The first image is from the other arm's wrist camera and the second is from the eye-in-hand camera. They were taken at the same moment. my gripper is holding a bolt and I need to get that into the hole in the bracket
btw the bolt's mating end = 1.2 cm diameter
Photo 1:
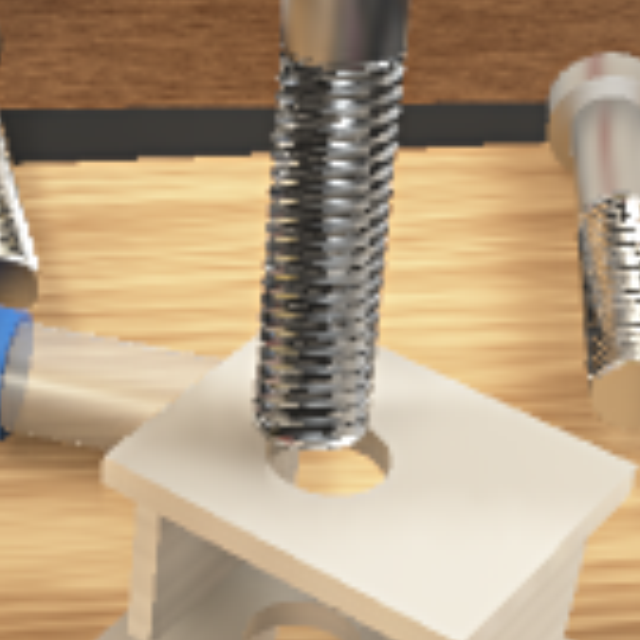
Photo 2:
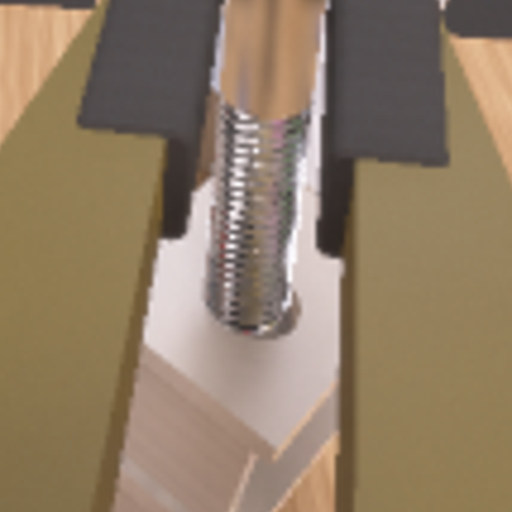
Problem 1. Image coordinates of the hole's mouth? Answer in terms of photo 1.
(328, 455)

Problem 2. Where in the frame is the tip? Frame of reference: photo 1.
(309, 424)

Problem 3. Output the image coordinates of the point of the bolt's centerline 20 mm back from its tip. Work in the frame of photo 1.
(325, 243)

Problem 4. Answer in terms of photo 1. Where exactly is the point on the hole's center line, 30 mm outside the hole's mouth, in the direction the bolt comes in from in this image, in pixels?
(363, 204)

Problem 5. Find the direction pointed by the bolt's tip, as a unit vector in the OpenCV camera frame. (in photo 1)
[-0.01, 0.87, 0.49]

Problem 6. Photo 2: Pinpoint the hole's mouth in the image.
(257, 302)

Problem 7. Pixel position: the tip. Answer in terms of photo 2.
(245, 302)

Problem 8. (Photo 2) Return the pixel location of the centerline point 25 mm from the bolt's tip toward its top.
(258, 173)

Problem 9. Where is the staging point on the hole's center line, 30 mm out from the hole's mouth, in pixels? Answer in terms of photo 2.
(312, 149)

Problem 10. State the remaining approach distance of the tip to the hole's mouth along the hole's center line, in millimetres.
2 mm

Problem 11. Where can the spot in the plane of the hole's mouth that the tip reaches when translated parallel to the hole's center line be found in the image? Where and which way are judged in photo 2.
(242, 311)

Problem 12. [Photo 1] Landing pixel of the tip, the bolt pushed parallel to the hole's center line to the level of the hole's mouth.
(308, 439)

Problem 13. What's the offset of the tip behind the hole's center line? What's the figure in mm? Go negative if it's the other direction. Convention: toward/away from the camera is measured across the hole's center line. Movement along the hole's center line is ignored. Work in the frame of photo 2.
-3

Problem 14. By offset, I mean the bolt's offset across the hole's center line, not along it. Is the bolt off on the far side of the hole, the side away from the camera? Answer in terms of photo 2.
No

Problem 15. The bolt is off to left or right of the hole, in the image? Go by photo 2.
Left

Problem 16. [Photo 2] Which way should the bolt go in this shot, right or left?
It should go right.

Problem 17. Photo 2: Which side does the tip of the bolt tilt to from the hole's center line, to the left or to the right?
Right

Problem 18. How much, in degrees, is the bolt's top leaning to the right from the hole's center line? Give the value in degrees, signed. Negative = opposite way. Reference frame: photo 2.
-9

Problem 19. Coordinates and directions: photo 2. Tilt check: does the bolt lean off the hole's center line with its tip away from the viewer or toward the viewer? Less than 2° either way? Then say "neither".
Away

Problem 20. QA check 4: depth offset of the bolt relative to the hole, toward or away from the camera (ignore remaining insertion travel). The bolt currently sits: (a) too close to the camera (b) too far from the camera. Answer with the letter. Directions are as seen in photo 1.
b

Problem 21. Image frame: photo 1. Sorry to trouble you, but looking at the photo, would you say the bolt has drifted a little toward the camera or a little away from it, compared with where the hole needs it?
away
